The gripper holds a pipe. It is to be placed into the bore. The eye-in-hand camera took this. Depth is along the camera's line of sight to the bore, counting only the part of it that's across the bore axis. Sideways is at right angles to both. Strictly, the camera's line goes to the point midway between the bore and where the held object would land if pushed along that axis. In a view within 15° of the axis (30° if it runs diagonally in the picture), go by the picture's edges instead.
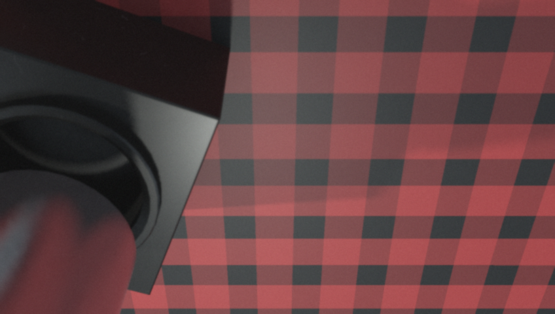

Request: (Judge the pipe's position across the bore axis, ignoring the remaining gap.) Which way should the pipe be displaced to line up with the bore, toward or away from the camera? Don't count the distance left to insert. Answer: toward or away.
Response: toward
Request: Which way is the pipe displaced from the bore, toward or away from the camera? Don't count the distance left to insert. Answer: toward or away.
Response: away
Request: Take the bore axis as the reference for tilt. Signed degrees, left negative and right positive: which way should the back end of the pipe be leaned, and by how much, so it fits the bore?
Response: +3°
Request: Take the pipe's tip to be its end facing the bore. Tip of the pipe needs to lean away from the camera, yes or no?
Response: No
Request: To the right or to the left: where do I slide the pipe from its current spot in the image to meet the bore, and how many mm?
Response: To the left, 3 mm
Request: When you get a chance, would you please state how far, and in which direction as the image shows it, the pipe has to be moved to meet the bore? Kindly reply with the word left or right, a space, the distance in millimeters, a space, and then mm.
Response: left 3 mm
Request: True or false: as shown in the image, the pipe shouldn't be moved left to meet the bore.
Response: False
